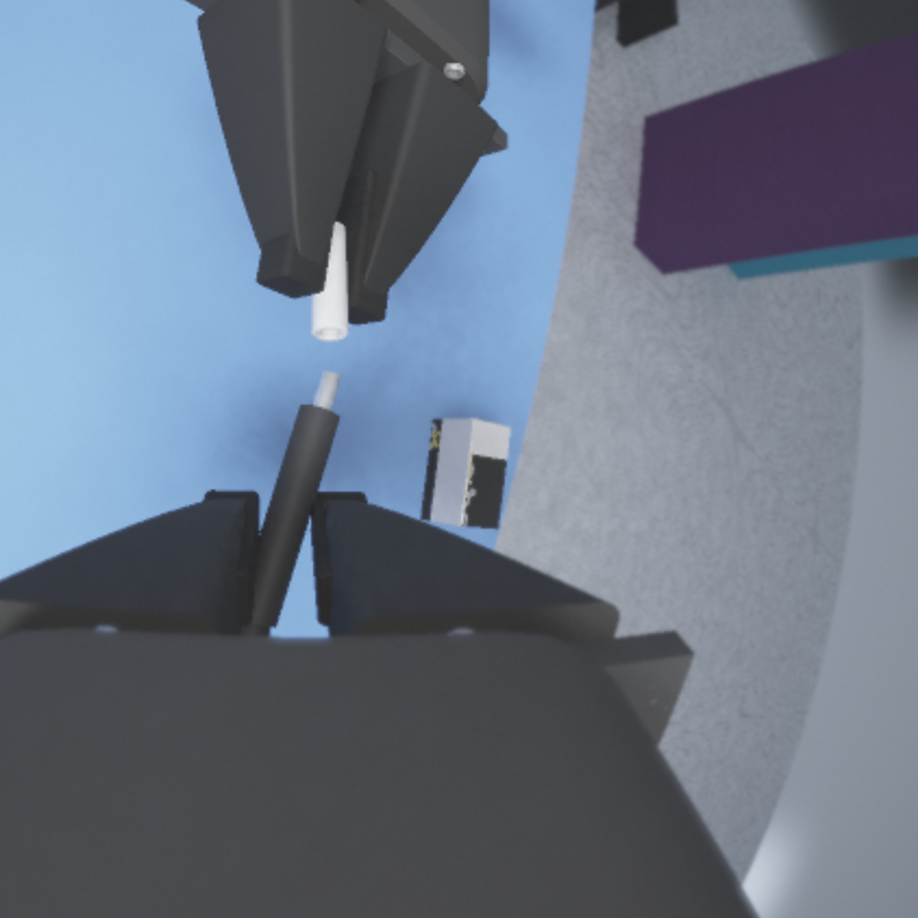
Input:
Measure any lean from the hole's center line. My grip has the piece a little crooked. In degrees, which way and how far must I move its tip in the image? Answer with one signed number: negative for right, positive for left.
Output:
17°
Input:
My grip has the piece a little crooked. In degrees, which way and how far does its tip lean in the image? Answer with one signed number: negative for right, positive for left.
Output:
-17°
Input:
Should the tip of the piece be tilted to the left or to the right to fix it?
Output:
The tip should be tilted to the left.
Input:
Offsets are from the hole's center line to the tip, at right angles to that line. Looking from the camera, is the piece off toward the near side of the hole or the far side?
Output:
Far side
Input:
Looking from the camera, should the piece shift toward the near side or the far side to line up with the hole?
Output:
Near side
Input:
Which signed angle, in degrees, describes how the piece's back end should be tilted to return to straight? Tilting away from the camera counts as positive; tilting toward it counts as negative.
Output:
-4°
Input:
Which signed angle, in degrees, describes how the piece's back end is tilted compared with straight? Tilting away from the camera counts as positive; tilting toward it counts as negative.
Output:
+4°
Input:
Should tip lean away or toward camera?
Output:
away
